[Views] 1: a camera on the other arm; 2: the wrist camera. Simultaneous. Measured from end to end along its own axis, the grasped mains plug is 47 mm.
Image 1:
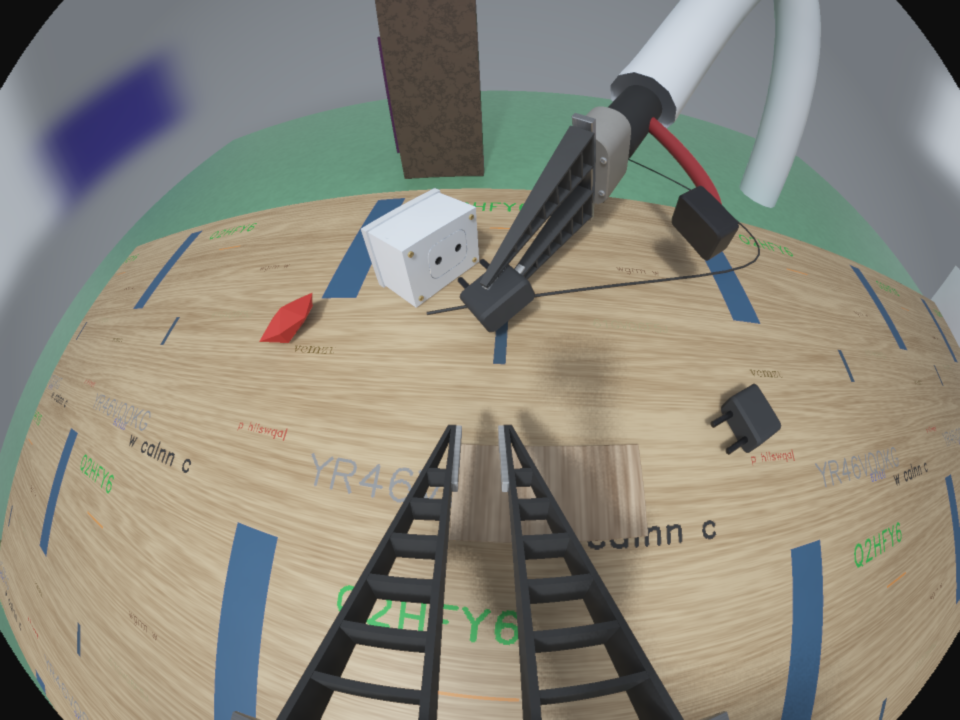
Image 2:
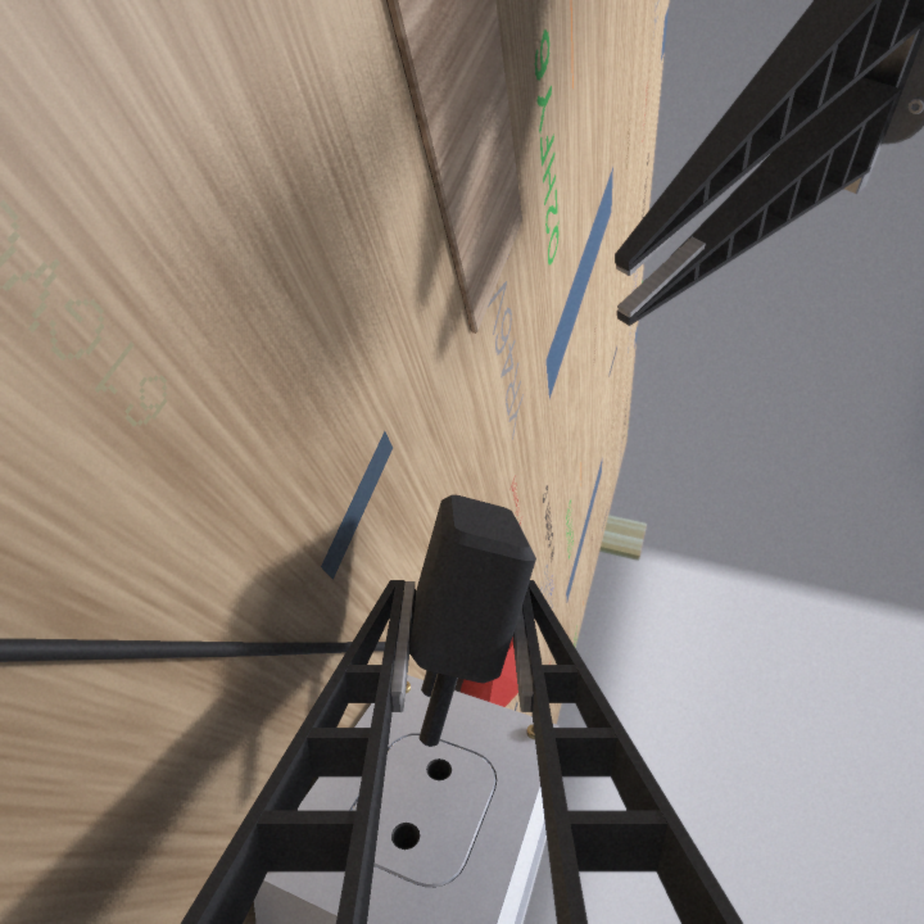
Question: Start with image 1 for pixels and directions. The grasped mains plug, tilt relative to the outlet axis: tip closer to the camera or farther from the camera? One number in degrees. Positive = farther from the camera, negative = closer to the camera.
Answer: +16
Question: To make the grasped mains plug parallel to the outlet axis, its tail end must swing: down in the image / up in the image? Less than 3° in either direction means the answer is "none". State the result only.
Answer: up
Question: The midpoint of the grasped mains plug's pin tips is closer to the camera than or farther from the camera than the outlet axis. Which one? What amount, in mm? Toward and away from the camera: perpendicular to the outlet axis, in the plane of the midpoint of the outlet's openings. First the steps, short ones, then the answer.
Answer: Image 1: tip at (470,270), outlet at (448,254)
Image 2: tip at (428,715), outlet at (423,800)
Let g be the gap along the axis, d the offset away from image 1's camera, and s the offset downward in image 1
s ≈ 2.3 mm
In image 1 it looks 18.2 mm out along the axis: 0.78 g + 0.62 d = 18.2
In image 2 it looks 0.3 mm across the axis (right is positive): -0.95 d - 0.3 s = 0.3
Solving: g = 24.2 mm, d = -1.0 mm
Answer: 1.0 mm closer
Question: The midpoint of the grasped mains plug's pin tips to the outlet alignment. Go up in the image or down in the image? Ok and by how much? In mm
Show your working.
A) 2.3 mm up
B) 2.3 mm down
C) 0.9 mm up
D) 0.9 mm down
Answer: Tip at (470,270), outlet at (448,254)
Gap along the axis ≈ 24.0 mm
Pushed straight in, it lands at (446,256)
Its miss has a component of 3.3 px down in the image
Scale that way ≈ 1.42 px/mm
Offset = 3.3 / 1.42 = 2.3 mm
Answer: A
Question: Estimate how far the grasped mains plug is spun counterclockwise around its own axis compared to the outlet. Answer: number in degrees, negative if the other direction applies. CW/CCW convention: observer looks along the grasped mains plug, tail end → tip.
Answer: +21
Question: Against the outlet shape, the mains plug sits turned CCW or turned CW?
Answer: CCW
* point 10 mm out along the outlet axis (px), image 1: (458,259)
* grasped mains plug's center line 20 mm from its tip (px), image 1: (486,284)
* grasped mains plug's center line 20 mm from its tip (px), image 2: (452,634)
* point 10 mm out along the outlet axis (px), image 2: (424,770)
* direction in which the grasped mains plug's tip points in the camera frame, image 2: [-0.27, 0.95, 0.15]
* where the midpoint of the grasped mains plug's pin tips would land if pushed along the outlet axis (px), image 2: (425,791)
